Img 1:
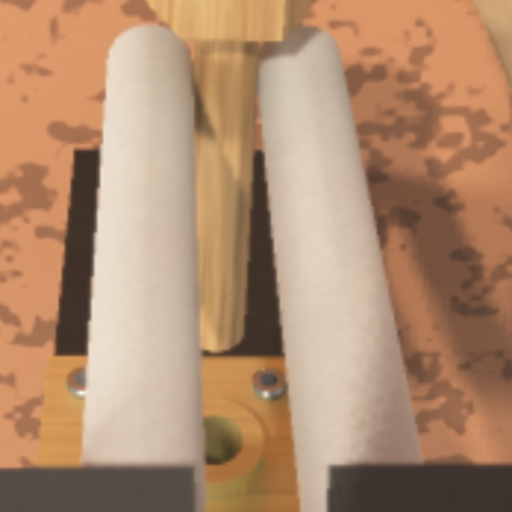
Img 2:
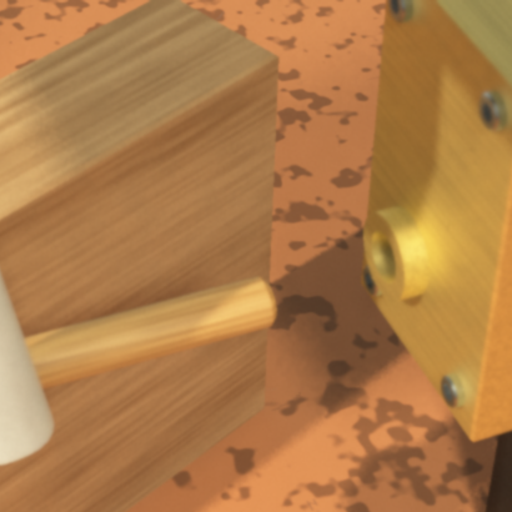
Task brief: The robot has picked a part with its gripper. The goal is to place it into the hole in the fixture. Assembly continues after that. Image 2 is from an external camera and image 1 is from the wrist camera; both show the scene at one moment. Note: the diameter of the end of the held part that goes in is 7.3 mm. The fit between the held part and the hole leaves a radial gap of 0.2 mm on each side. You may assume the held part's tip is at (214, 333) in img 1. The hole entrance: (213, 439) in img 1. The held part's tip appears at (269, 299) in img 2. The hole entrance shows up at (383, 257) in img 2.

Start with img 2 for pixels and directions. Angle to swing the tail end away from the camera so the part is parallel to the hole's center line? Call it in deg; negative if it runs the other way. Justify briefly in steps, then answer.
If it were straight, the part would be seen about 72° from end-on
It's seen about 73° from end-on
Its tail end leans 73 - 72 = 1° away from the camera, so its tip points towards the camera
Answer: -1

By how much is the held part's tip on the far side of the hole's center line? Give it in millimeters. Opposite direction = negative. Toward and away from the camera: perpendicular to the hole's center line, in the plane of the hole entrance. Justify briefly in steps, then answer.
Img 2: tip at (269, 299), hole at (383, 257)
Img 1: tip at (214, 333), hole at (213, 439)
Let g be the gap along the axis, d the offset away from img 2's camera, and s the offset downward in img 2
s ≈ 1.6 mm
In img 2 it looks 17.0 mm out along the axis: 0.93 g + 0.38 d = 17.0
In img 1 it looks 0.0 mm across the axis (right is positive): 0.7 d - 0.72 s = 0.0
Solving: g = 17.6 mm, d = 1.6 mm
Answer: 1.6
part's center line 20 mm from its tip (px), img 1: (219, 216)
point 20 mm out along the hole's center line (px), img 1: (215, 335)
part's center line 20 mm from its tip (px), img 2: (132, 336)
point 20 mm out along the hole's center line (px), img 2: (254, 291)
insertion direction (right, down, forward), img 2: [0.90, -0.25, 0.36]
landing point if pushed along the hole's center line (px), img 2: (382, 269)
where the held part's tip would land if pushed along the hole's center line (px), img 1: (213, 425)

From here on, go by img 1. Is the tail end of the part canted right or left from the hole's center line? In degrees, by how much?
1° right
